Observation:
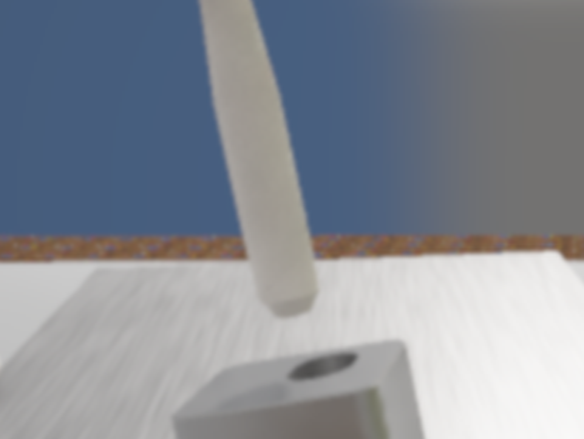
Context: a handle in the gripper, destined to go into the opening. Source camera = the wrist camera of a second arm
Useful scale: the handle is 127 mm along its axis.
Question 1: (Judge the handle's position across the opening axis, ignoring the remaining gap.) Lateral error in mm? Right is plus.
-3.5 mm
